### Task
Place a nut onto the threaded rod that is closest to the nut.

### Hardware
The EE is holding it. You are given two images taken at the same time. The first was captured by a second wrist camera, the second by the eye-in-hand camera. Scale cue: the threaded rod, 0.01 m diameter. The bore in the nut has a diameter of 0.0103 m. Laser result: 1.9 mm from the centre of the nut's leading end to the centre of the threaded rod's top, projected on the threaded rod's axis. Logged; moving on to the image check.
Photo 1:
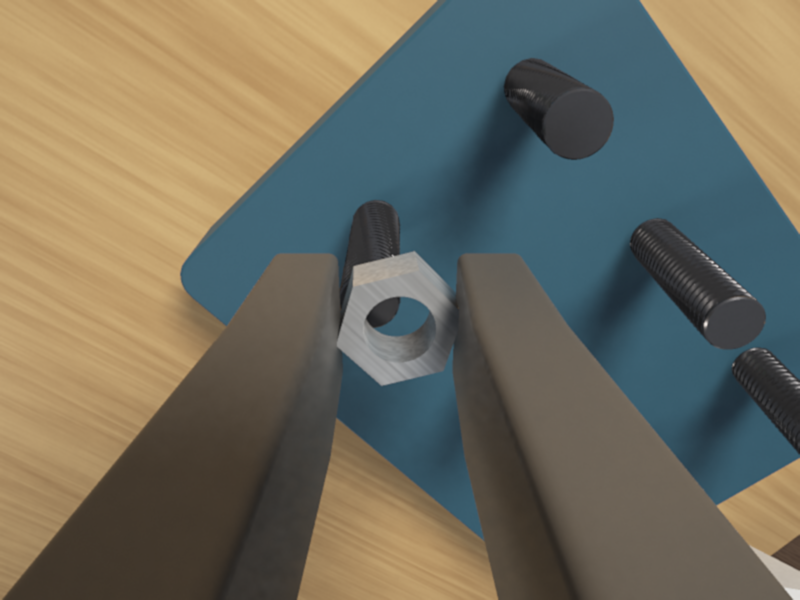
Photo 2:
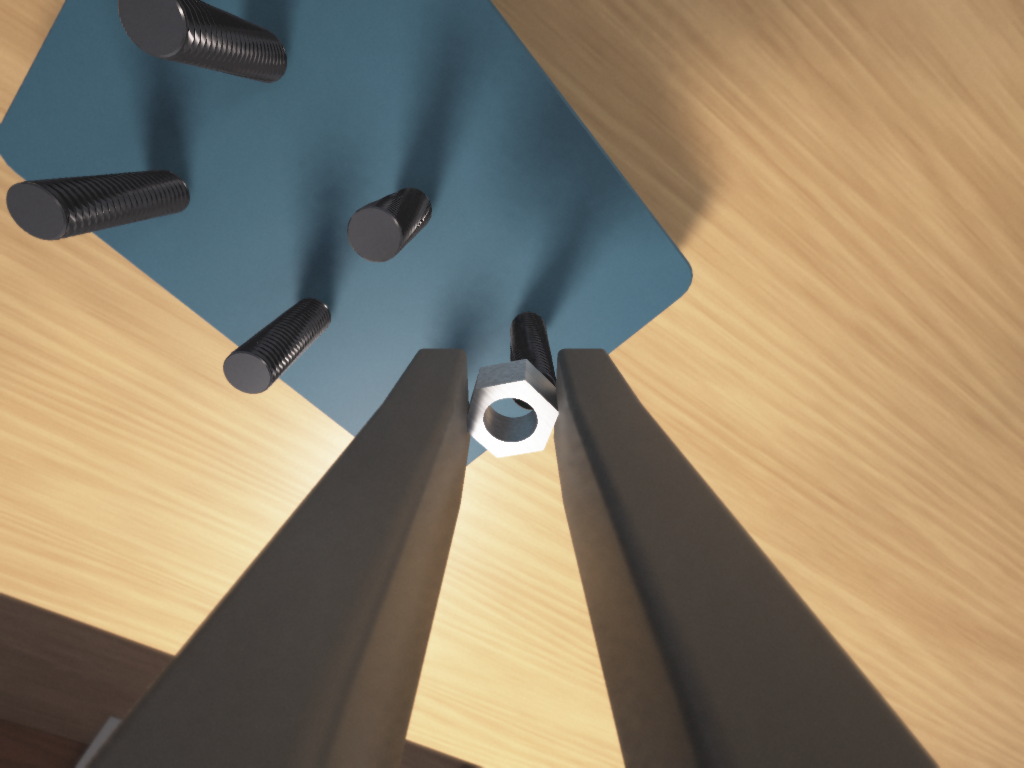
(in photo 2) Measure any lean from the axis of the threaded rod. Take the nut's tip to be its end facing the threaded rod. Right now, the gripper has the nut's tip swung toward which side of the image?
Right
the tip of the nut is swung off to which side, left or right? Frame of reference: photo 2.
right
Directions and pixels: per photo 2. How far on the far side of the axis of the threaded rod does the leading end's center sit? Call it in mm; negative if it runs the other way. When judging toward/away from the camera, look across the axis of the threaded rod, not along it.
0
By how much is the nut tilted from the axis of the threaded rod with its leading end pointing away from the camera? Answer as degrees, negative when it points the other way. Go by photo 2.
-4
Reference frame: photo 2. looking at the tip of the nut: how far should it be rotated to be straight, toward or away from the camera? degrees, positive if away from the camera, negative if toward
+4°
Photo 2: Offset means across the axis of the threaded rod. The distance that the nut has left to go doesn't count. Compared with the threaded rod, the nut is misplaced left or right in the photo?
Left
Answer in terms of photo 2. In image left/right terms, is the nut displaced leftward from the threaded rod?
Yes
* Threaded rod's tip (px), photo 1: (368, 302)
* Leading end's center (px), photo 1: (396, 306)
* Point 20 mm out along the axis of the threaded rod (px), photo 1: (362, 373)
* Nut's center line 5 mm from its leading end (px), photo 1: (398, 319)
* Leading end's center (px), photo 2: (512, 396)
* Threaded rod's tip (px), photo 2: (533, 390)
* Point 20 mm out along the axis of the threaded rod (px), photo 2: (538, 445)
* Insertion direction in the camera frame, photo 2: [0.00, -0.45, 0.89]
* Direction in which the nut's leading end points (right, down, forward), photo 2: [0.05, -0.51, 0.86]
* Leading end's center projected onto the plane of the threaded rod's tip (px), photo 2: (512, 392)
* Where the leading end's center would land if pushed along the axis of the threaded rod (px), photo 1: (396, 300)
